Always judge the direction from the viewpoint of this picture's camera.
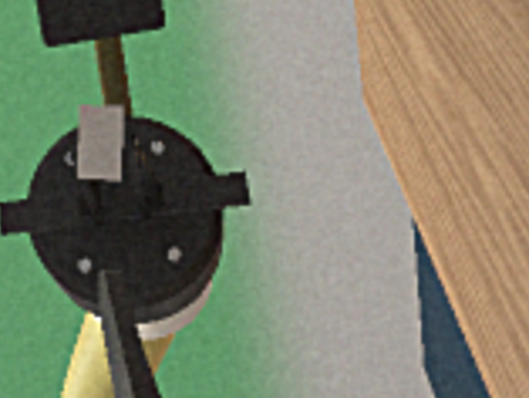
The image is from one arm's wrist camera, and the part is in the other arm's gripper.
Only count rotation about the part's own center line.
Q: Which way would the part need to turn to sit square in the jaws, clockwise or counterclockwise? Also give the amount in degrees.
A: 11° counterclockwise
